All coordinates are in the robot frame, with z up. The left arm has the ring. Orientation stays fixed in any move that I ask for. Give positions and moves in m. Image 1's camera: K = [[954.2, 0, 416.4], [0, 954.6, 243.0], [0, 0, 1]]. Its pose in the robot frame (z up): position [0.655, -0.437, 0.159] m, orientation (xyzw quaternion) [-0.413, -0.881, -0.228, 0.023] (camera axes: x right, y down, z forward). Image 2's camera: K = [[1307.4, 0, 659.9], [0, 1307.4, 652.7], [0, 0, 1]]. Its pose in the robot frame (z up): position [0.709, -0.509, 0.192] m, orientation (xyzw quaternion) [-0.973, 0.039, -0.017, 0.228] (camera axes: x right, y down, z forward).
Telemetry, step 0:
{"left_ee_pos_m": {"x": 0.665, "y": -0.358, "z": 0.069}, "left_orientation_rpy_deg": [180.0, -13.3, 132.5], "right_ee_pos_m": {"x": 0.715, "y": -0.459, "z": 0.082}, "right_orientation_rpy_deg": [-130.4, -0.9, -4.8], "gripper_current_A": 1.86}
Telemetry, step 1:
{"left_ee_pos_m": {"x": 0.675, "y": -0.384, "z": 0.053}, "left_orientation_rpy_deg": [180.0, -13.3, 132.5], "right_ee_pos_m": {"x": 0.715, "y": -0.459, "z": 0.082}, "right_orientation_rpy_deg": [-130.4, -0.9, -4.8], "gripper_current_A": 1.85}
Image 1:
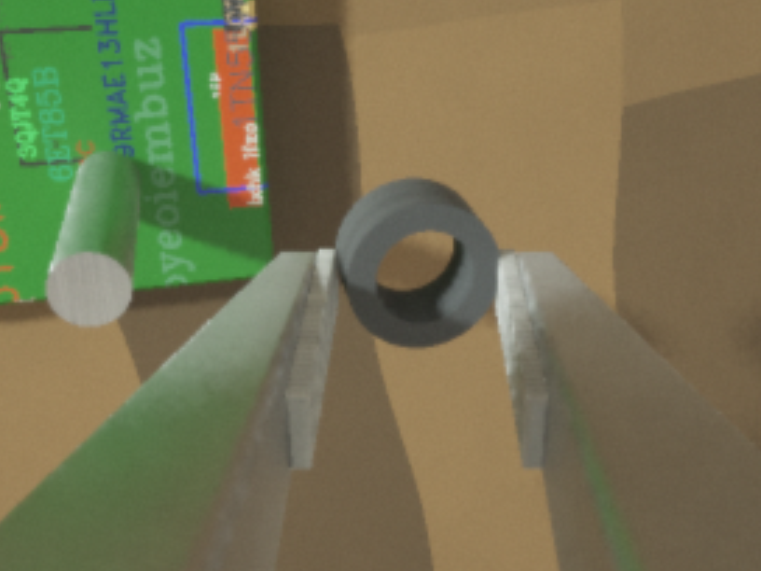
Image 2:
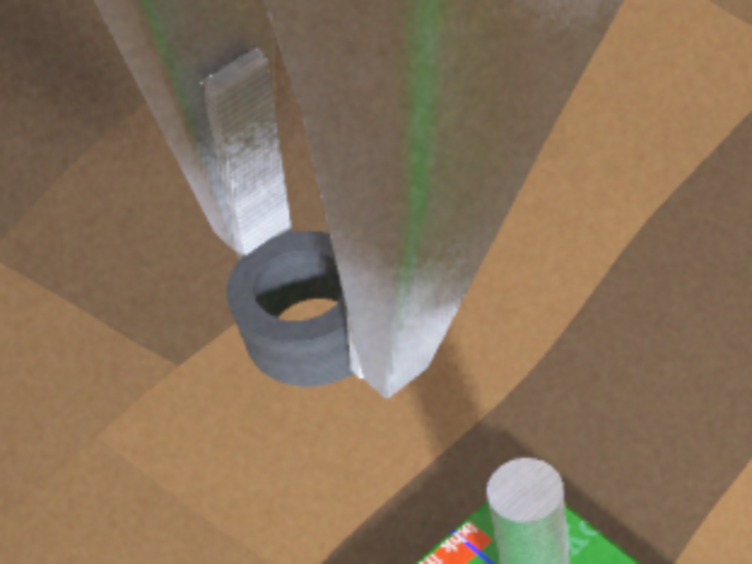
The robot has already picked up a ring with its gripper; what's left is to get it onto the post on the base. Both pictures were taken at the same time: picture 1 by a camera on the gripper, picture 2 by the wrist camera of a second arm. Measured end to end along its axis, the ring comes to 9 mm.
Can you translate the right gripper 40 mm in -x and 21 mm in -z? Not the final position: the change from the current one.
{"x": -0.040, "y": 0.000, "z": -0.021}
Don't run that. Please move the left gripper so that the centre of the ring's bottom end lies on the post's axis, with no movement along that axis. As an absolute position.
{"x": 0.703, "y": -0.412, "z": 0.053}
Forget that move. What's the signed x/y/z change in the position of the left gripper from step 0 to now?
{"x": 0.010, "y": -0.026, "z": -0.016}
